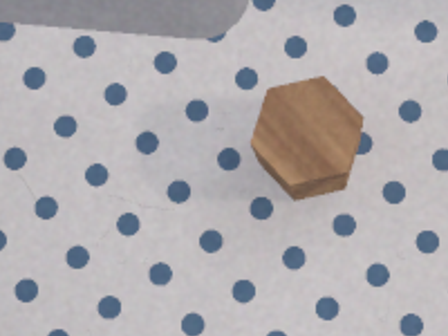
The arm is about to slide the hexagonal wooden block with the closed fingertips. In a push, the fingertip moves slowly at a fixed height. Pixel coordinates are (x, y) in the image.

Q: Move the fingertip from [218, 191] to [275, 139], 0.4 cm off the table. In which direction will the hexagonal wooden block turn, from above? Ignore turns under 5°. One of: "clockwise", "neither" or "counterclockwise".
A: clockwise
